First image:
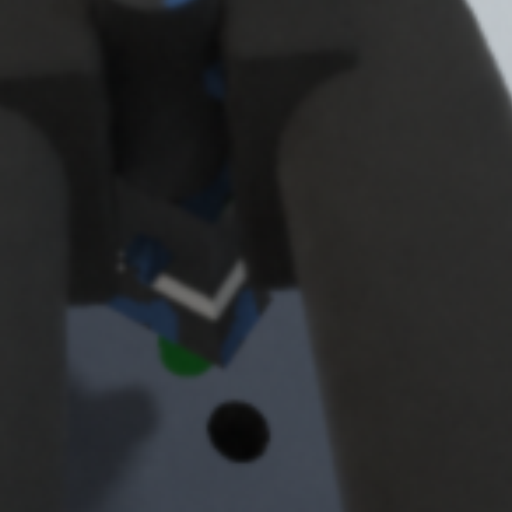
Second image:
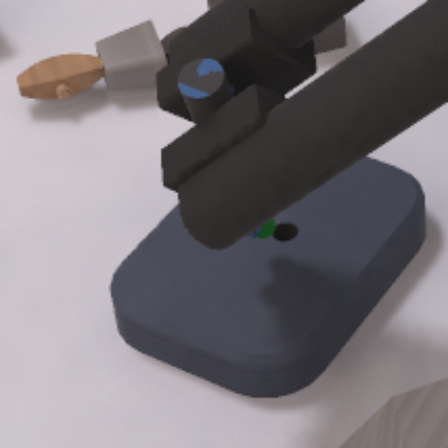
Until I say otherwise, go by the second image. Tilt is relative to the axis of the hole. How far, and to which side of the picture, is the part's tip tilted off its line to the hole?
8° to the right
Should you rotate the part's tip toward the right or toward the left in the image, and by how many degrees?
Toward the left, 8°
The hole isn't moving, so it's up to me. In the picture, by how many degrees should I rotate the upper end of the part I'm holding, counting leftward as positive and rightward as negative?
-8°
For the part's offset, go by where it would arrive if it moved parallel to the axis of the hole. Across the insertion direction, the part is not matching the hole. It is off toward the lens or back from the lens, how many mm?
Toward the lens, 4.4 mm.
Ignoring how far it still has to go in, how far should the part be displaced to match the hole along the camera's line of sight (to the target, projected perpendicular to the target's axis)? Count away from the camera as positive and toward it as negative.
+4.4 mm
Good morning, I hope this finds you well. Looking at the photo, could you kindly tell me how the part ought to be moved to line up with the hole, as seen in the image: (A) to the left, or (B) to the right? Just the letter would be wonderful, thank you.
B
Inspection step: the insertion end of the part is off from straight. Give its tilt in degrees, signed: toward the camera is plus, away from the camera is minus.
-16°
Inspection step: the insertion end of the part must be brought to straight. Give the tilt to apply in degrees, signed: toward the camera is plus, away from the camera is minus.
16°
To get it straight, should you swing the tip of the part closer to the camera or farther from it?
closer
